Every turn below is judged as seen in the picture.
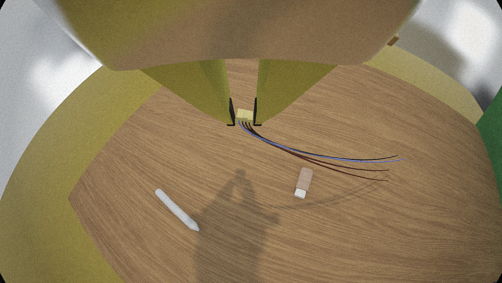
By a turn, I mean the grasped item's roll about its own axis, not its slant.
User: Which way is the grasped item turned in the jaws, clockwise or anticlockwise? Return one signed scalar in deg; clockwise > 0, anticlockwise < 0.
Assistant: 12.8
